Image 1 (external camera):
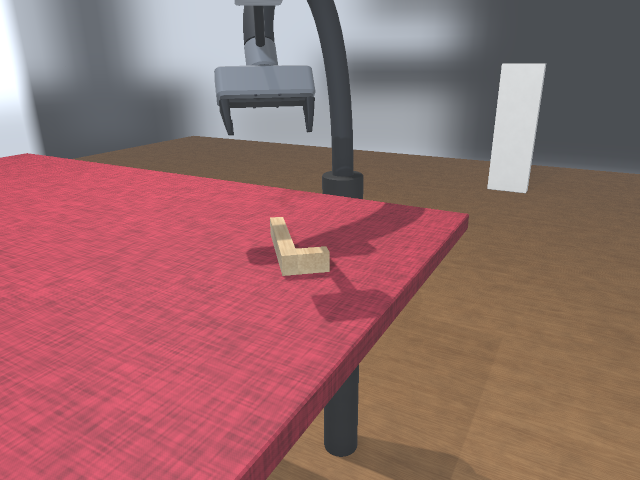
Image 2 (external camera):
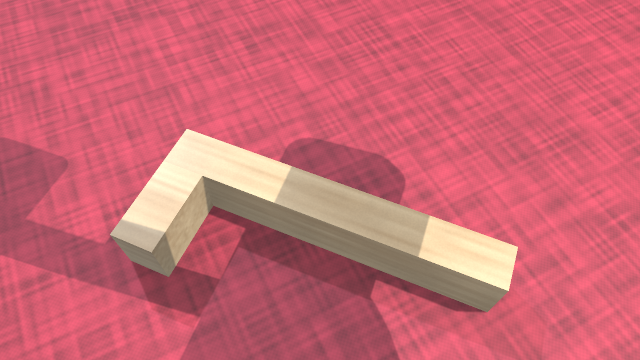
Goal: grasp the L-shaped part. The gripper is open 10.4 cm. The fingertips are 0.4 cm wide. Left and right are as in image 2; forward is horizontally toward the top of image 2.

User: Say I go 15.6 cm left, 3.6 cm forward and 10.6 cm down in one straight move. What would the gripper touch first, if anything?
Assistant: Nothing
